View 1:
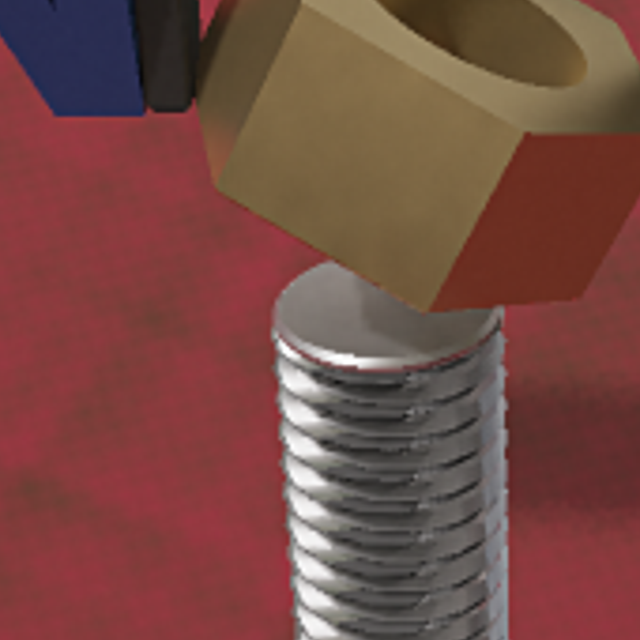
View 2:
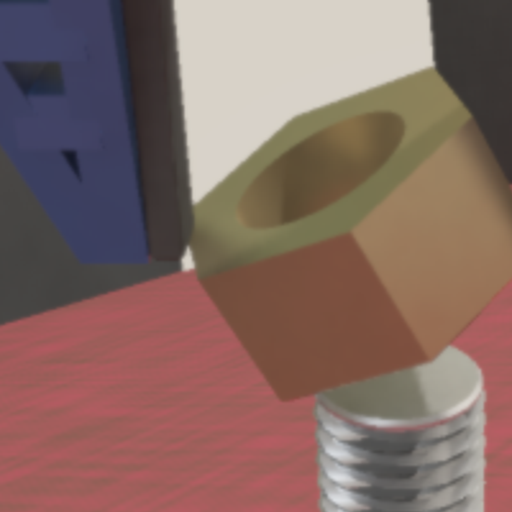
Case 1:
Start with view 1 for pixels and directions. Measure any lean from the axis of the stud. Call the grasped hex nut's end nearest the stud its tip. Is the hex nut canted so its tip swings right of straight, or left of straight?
Left
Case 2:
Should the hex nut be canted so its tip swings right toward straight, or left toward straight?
Right
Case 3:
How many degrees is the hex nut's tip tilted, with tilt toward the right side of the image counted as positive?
-27°
